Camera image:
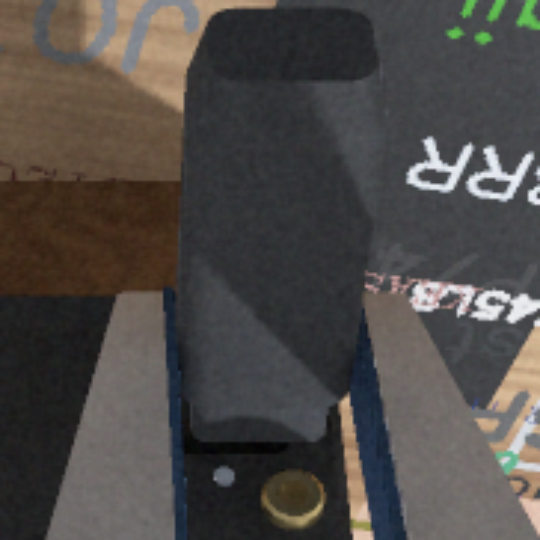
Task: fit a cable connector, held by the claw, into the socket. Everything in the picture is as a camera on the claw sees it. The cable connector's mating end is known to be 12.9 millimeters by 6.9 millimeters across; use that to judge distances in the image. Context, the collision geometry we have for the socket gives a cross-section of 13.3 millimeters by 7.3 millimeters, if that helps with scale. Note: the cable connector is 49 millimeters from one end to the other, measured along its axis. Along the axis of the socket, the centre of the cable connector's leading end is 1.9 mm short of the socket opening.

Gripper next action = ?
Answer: Shift the cable connector 3.3 mm left. Then slide it straight in.
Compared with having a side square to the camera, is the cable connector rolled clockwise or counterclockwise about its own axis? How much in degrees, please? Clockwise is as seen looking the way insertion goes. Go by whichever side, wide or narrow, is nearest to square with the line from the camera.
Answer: 7° counterclockwise
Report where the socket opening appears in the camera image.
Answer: (221, 422)
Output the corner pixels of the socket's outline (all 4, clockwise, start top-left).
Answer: (152, 392), (287, 392), (292, 453), (153, 453)
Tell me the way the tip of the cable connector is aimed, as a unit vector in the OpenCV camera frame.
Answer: [0.00, 0.70, 0.72]
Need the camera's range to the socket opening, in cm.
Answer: 20.3 cm
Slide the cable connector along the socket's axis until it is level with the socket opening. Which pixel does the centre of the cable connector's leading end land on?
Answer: (255, 426)
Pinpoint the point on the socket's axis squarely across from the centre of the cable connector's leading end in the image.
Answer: (222, 410)
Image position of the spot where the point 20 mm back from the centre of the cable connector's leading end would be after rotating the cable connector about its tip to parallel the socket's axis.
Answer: (269, 280)
